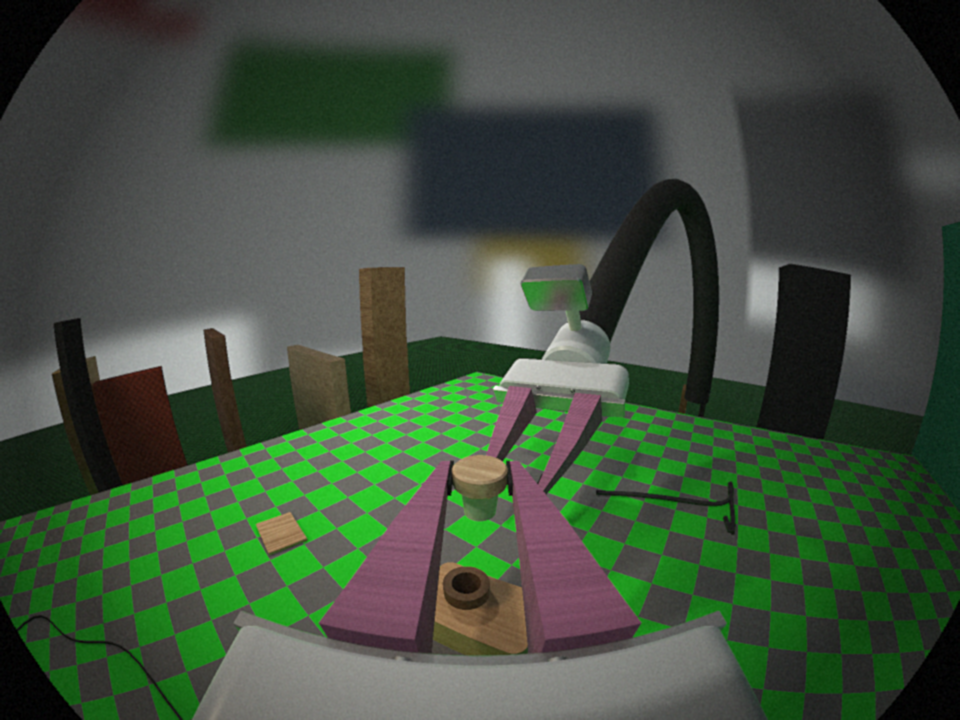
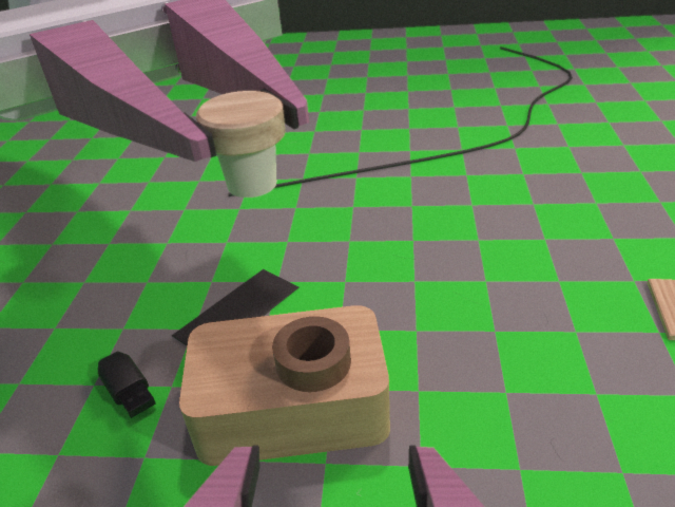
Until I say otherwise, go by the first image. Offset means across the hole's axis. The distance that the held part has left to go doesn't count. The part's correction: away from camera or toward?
Away from the camera.
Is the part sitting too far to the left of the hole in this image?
No
